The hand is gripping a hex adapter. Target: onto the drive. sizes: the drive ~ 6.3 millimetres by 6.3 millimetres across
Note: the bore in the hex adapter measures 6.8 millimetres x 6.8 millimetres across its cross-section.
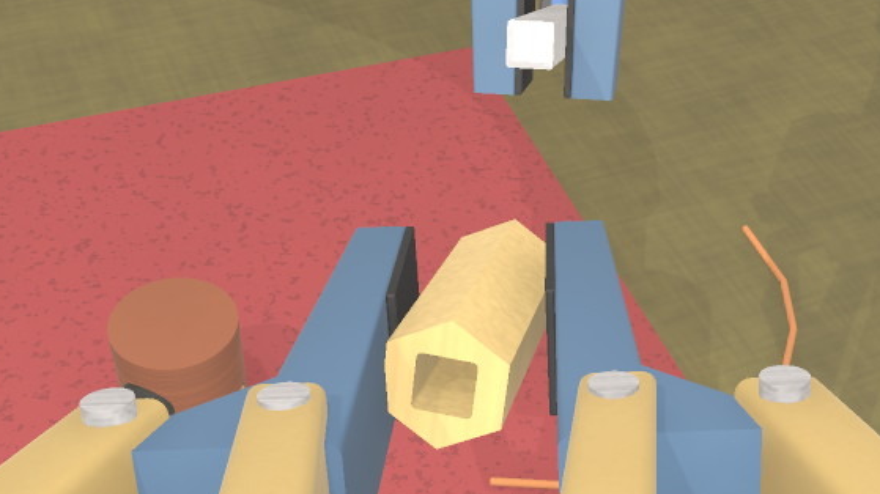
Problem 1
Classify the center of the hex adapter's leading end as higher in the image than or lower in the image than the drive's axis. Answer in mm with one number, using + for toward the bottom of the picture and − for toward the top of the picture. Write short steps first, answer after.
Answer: Leading end at [508, 273], drive at [529, 45]
Gap along the axis ≈ 9.6 mm
Pushed straight on, it lands at [517, 257]
Its miss has a component of 212.0 px toward the bottom of the picture
Scale that way ≈ 7.28 px/mm
Offset = 212.0 / 7.28 = 29.1 mm
Final answer: 29.1
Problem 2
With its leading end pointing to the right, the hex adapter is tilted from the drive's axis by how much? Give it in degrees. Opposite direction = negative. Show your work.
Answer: Leading end at [508, 273]
30 mm back along its center line: [456, 365]
If it were straight, that would be at [474, 335]
The difference has a component of 18.9 px to the left
At about 8.99 px/mm, that's 18.9 / 8.99 = 2.1 mm
Its rear end leans asin(2.1 / 30) = 4° that way, so its leading end points to the right
Final answer: 4
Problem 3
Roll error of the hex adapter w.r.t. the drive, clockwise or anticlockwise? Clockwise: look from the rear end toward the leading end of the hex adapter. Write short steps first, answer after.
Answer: Across its leading end, its midline runs from [458, 263] to [557, 282]
Matched to the drive, that would run from [458, 269] to [558, 277]
So it's rolled about 6° clockwise
Final answer: clockwise
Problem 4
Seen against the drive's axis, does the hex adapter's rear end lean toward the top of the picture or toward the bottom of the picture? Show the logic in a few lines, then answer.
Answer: Leading end at [508, 273]
30 mm back along its center line: [456, 365]
If it were straight, that would be at [474, 335]
The difference has a component of 30.6 px toward the bottom of the picture
At about 8.69 px/mm, that's 30.6 / 8.69 = 3.5 mm
Its rear end leans asin(3.5 / 30) = 7° that way, so its leading end points toward the top of the picture
Final answer: down
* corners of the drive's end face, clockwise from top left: [510, 24], [549, 26], [547, 66], [509, 63]
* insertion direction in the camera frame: [0.05, -0.23, 0.97]
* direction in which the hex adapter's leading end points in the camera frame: [0.12, -0.34, 0.93]
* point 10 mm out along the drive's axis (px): [520, 50]
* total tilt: 8 deg
